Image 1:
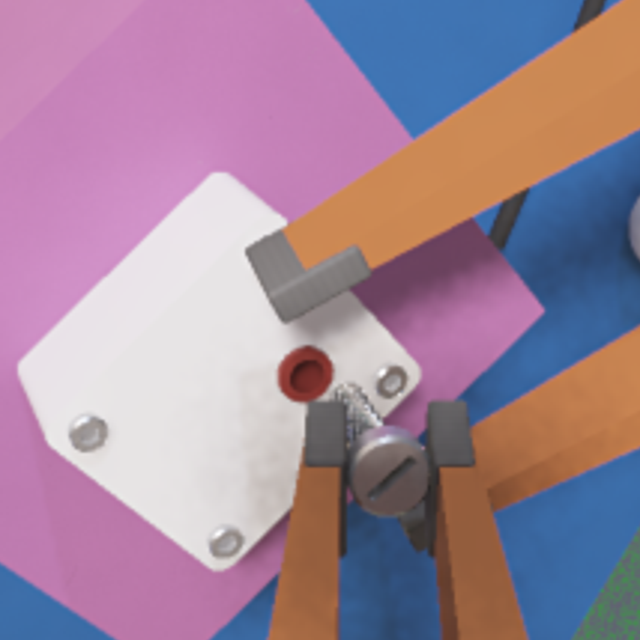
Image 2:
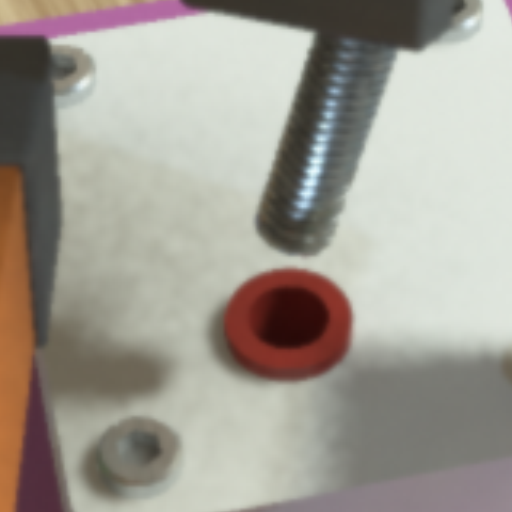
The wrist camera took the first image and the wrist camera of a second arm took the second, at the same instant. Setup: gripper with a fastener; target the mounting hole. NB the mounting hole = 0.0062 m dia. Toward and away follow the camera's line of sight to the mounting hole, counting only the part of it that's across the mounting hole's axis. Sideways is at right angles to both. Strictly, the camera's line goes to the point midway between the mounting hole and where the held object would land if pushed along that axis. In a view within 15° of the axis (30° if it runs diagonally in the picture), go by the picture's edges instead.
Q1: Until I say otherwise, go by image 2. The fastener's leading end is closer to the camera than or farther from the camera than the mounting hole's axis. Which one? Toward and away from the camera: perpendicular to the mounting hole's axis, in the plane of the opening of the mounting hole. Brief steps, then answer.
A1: Image 2: tip at [292, 231], mounting hole at [288, 317]
Image 1: tip at [347, 398], mounting hole at [307, 376]
Let g be the gap along the axis, d the offset away from image 2's camera, and s the offset to the right in image 2
s ≈ 0.4 mm
In image 2 it looks 6.1 mm out along the axis: 0.63 g + 0.78 d = 6.1
In image 1 it looks 2.3 mm across the axis (right is positive): -0.99 d + 0.17 s = 2.3
Solving: g = 12.5 mm, d = -2.3 mm
So: Closer

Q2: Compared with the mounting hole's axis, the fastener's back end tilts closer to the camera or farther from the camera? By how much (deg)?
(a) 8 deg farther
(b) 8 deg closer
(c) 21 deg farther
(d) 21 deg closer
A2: a
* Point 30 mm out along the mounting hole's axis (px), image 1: [384, 459]
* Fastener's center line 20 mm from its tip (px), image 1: [370, 439]
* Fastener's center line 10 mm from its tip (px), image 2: [328, 124]
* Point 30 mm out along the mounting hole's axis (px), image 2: [283, 34]
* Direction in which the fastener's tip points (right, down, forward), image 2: [-0.25, 0.79, 0.55]
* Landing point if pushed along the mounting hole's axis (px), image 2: [294, 340]
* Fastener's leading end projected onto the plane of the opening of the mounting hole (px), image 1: [317, 367]

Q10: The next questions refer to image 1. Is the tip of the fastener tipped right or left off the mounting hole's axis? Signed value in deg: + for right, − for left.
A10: +5

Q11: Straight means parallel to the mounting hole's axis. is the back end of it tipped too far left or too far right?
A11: left
